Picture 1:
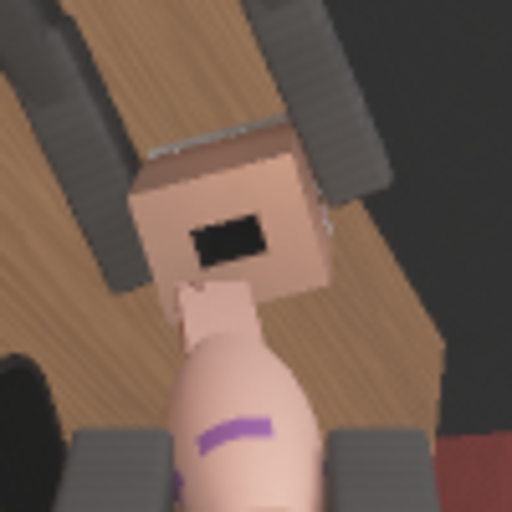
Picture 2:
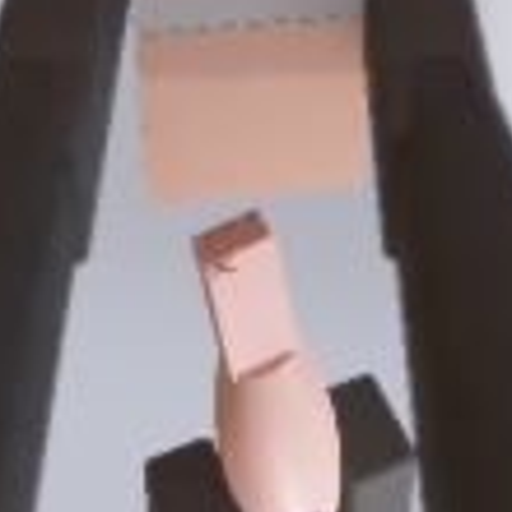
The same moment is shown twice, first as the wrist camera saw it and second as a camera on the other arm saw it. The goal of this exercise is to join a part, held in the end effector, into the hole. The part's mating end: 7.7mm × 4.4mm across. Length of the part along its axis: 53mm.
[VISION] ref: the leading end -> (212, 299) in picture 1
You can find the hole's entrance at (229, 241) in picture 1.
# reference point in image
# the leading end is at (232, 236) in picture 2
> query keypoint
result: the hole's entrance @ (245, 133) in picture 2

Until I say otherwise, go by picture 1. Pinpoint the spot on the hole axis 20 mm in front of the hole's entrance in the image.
(216, 295)
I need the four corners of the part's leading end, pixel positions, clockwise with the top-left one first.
(177, 282), (246, 279), (247, 315), (177, 318)
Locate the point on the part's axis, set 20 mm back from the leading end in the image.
(228, 374)
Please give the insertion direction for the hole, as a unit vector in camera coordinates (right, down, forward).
[0.03, -0.30, 0.95]
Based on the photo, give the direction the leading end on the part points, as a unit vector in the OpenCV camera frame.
[-0.13, -0.35, 0.93]
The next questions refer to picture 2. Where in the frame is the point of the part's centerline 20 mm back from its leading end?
(259, 357)
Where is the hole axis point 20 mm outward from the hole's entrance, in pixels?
(249, 286)
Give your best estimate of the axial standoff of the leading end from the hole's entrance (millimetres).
14.8
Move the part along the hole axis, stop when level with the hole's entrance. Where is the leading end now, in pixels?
(228, 122)
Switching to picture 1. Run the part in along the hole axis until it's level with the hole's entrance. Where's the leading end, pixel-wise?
(222, 258)
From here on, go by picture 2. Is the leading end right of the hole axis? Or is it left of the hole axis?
left
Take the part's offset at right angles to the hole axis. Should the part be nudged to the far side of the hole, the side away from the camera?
No
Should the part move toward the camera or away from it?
toward
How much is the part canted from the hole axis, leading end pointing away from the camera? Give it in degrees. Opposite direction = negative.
-6
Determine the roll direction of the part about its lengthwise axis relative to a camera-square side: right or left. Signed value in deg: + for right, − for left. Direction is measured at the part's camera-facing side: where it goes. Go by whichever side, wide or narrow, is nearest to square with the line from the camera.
12
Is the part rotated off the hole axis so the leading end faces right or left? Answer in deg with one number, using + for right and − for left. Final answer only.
-7
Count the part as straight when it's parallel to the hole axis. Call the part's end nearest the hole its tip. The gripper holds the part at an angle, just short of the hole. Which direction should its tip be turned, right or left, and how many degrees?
Right, 7 degrees
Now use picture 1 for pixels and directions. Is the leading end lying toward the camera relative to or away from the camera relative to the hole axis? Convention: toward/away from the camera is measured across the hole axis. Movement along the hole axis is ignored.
away
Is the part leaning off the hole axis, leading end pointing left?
yes
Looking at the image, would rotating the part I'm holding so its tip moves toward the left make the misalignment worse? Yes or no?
Yes
